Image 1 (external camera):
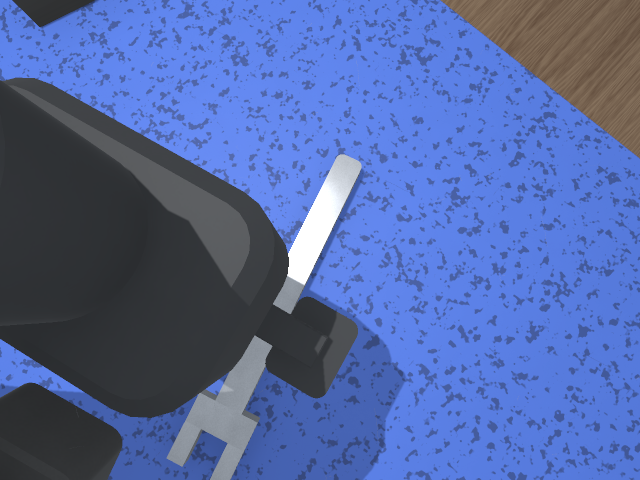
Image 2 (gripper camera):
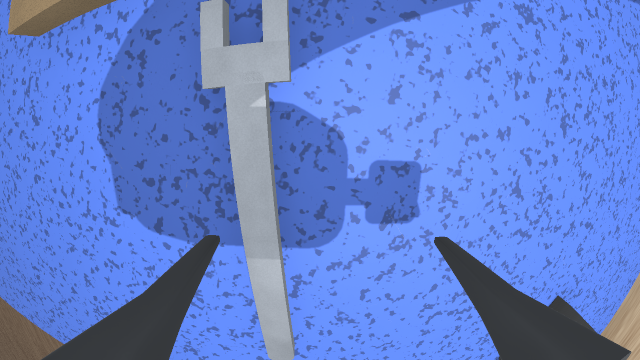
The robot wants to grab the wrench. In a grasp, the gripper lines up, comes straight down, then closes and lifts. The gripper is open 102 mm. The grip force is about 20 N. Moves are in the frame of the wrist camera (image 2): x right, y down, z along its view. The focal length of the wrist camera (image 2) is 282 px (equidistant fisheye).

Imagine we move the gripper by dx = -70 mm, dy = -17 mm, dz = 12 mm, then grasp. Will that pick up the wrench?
Yes.

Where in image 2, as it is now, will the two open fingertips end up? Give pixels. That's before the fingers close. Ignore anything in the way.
(119, 198) and (291, 205)

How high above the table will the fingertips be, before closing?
7 mm
